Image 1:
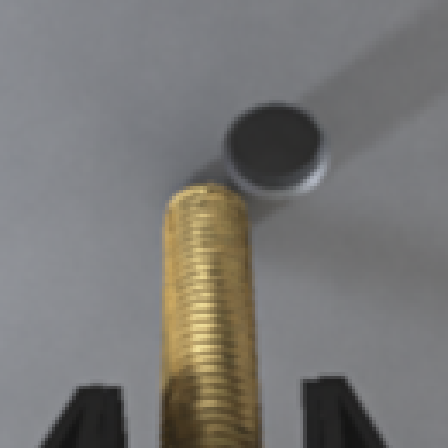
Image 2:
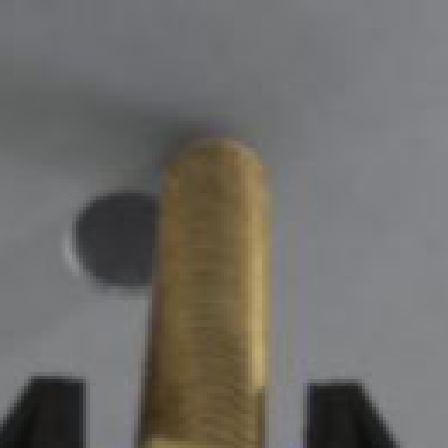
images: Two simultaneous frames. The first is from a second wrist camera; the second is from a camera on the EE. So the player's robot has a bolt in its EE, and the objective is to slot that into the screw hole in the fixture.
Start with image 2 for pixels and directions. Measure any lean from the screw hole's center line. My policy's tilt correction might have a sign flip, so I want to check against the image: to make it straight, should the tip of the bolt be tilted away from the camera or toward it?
The tip should be tilted toward the camera.
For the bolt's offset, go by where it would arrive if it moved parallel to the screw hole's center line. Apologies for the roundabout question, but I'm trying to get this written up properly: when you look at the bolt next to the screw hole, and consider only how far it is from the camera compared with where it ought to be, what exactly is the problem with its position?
It's too close to the camera
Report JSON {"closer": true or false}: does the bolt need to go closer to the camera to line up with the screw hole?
{"closer": false}
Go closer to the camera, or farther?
Farther.
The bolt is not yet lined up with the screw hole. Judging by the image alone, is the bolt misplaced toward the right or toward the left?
Toward the right
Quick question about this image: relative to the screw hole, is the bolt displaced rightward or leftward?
It's displaced rightward.
